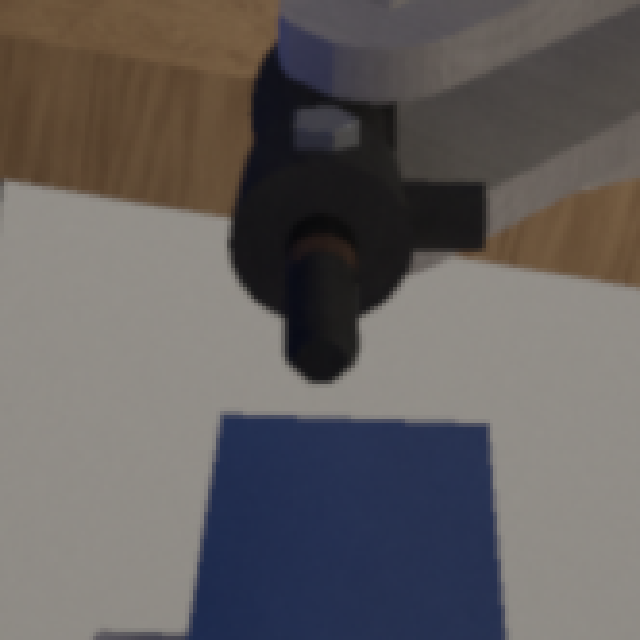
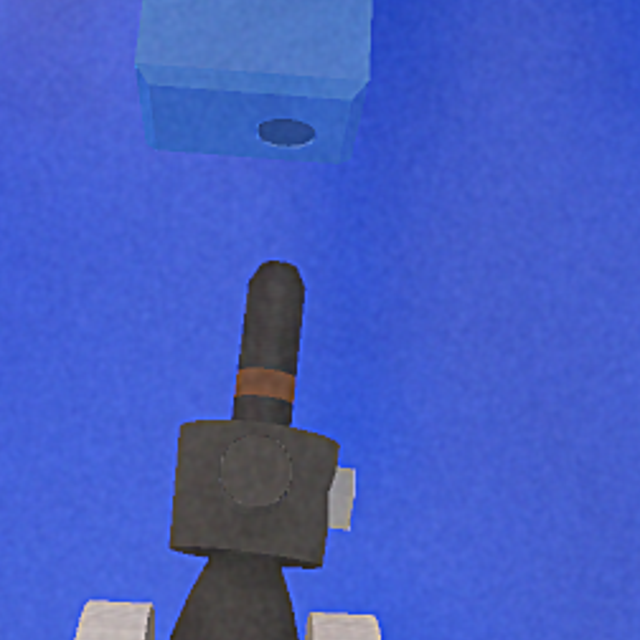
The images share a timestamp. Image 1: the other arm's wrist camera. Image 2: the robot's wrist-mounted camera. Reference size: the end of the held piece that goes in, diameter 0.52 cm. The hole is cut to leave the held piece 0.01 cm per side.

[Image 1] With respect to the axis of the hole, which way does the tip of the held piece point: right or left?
Right
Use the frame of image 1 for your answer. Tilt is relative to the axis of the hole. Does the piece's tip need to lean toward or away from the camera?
It needs to lean away from the camera.
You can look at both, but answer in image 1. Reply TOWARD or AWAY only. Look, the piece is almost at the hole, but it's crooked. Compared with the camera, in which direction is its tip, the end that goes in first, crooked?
TOWARD
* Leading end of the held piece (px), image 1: [321, 362]
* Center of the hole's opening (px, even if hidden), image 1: [336, 498]
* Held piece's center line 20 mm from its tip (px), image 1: [321, 218]
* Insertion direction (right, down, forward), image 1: [-0.02, 0.41, -0.91]
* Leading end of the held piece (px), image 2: [279, 267]
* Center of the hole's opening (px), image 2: [285, 133]
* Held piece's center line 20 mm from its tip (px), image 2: [253, 487]
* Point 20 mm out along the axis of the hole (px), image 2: [271, 333]
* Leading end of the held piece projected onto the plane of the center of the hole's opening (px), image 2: [287, 141]
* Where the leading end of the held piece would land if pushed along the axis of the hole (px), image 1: [312, 493]
